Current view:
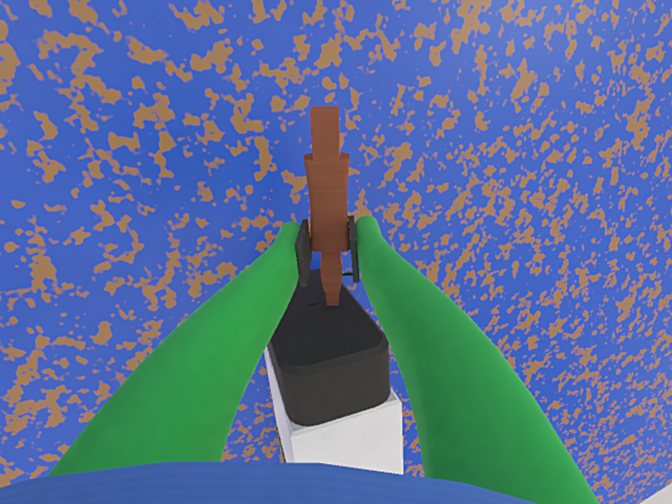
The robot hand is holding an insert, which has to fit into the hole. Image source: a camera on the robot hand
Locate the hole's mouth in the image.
(314, 304)

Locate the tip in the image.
(332, 305)

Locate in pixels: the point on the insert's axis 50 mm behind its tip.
(327, 175)

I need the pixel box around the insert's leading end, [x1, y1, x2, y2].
[326, 304, 339, 305]

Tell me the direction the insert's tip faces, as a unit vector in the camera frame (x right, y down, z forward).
[0.03, 0.86, 0.50]

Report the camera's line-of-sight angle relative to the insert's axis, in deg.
52 degrees

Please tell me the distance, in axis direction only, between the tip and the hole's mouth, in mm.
1.2 mm

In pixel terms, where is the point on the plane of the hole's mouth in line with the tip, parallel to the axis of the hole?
(333, 307)

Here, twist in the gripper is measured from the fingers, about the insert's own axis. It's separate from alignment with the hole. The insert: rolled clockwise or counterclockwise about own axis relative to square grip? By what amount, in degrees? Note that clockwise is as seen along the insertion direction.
Unclear from this view: somewhere between 17 degrees clockwise and 21 degrees counterclockwise. I'd look again from closer, or from another side.

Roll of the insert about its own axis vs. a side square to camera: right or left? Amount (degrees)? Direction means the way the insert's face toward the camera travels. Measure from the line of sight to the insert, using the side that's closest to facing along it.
Unclear from this view: somewhere between 21 degrees left and 18 degrees right. I'd look again from closer, or from another side.

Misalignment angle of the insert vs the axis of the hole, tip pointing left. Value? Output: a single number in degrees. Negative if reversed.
2

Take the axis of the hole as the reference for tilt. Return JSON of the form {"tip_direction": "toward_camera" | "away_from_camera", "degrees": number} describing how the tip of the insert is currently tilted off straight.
{"tip_direction": "away_from_camera", "degrees": 8}

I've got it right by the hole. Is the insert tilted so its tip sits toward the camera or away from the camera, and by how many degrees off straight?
Tip away from the camera, 8°

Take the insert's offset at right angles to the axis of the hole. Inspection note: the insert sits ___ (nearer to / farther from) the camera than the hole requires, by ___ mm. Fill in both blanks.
Nearer to, 4.4 mm

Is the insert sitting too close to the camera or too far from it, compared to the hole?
Too close

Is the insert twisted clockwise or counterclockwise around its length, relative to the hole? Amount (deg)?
Can't tell exactly from this view: somewhere between 40 degrees clockwise and 1 degree clockwise. I'd look again from closer, or from another side.

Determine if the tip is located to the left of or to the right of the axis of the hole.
Right

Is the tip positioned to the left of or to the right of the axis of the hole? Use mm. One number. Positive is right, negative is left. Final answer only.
6.8
